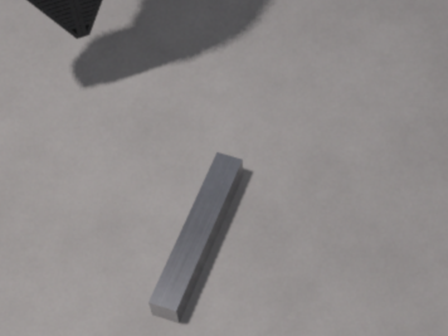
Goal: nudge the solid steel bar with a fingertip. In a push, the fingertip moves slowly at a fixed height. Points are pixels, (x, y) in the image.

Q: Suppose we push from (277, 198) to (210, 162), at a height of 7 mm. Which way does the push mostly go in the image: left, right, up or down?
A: left

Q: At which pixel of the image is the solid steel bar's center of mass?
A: (198, 234)

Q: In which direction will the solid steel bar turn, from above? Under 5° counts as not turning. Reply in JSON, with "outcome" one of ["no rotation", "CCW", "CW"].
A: {"outcome": "CCW"}
